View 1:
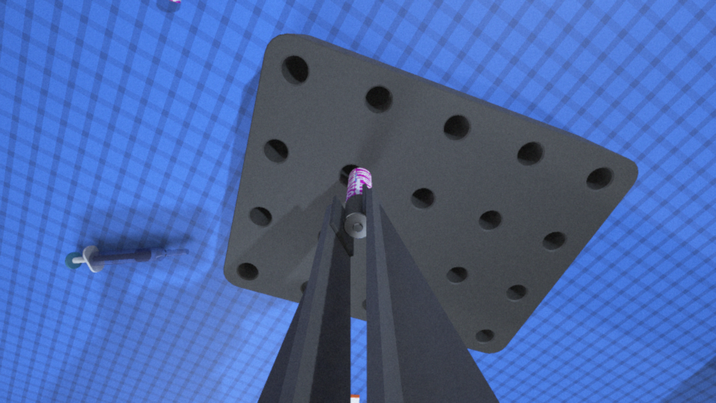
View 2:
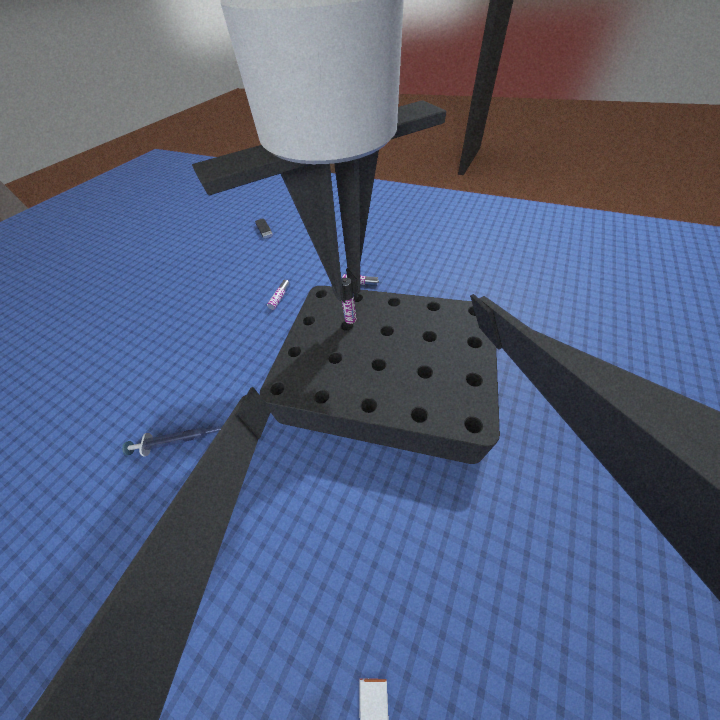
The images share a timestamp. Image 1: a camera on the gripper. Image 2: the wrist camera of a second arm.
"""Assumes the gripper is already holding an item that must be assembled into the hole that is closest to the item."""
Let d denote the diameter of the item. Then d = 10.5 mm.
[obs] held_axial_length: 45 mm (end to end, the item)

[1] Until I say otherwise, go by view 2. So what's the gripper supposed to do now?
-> Shift the item 4.4 mm left and 1.1 mm towards the camera. Then slide it straight in.
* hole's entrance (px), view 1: (351, 176)
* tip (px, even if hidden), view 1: (360, 177)
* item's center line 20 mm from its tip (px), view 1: (359, 196)
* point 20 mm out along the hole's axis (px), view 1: (349, 193)
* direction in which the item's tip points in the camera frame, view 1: [0.02, -0.45, 0.89]
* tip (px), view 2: (350, 319)
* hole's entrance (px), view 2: (346, 325)
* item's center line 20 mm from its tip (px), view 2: (348, 303)
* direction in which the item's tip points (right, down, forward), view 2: [0.07, 0.59, 0.80]
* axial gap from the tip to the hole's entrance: 5.3 mm
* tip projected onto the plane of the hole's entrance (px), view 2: (351, 323)
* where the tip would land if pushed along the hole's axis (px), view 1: (360, 173)
